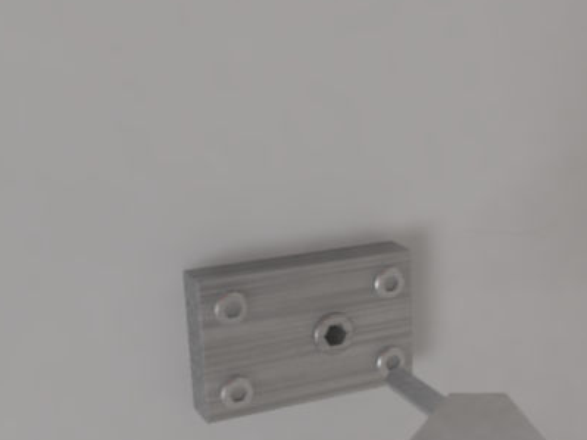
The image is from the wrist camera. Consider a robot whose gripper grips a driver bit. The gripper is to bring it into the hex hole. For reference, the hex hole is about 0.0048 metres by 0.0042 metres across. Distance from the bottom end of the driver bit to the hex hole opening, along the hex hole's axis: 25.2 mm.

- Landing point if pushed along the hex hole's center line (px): (335, 335)
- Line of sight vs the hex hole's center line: 30 deg
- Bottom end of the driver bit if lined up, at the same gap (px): (395, 377)
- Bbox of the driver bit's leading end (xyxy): [384, 366, 405, 388]
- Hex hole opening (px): (335, 335)
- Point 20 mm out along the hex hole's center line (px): (382, 368)
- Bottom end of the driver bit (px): (395, 377)
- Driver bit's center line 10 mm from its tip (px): (422, 396)
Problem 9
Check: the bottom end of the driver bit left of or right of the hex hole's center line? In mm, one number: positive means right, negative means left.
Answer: 0.0
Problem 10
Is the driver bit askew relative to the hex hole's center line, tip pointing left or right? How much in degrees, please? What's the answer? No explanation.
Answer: 0 deg
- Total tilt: 0 deg
